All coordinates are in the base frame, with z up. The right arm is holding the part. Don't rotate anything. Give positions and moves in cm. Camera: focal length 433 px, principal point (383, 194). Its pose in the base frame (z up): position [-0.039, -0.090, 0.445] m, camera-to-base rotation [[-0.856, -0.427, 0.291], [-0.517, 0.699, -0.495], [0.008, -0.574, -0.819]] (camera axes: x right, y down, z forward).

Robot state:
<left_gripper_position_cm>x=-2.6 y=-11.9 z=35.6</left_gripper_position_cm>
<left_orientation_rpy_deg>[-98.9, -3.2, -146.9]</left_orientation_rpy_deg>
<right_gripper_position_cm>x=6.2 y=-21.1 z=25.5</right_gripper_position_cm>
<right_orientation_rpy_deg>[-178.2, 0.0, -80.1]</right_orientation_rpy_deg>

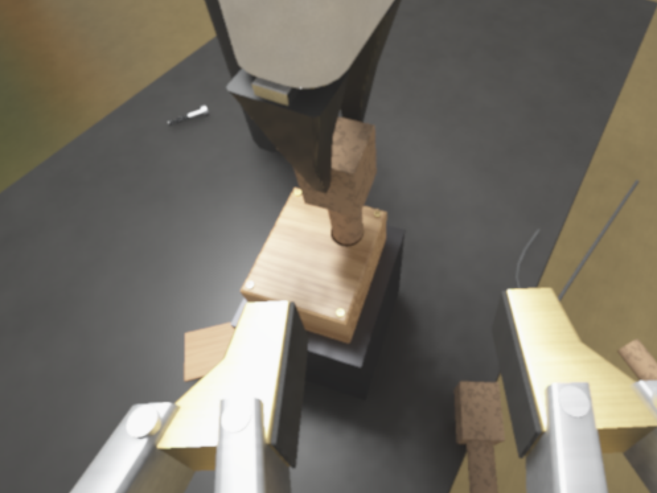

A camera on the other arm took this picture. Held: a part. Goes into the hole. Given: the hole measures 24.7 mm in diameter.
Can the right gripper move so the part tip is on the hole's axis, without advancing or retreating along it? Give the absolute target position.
x=6.2 y=-21.0 z=25.5
